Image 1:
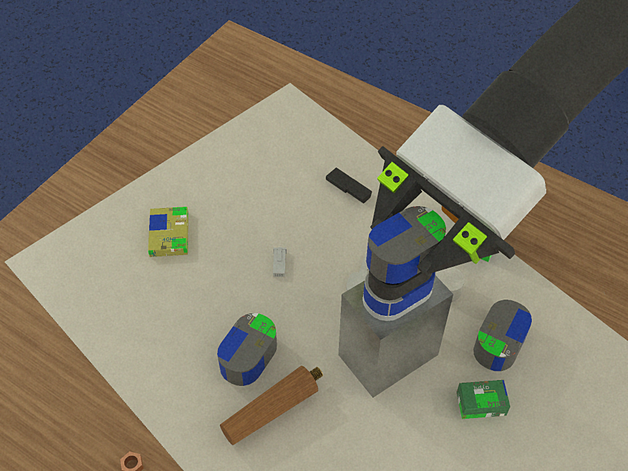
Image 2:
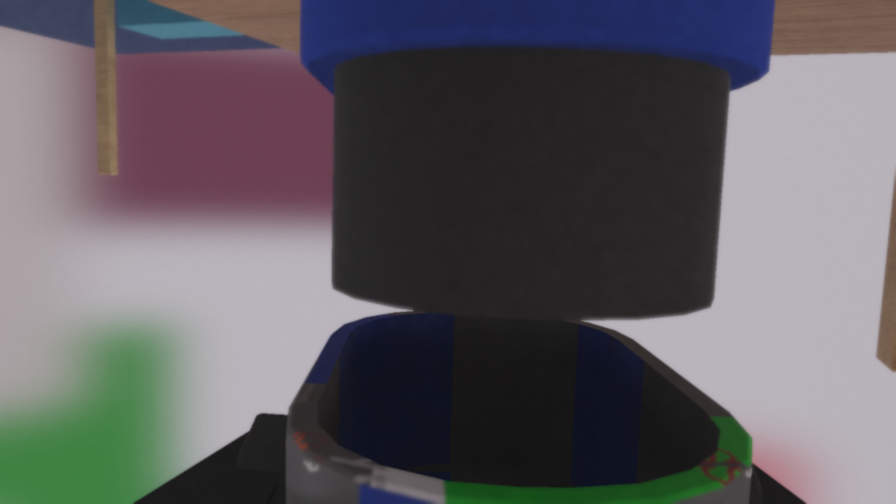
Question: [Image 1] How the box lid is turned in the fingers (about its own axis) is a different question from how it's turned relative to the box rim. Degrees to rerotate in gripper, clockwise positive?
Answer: -7°
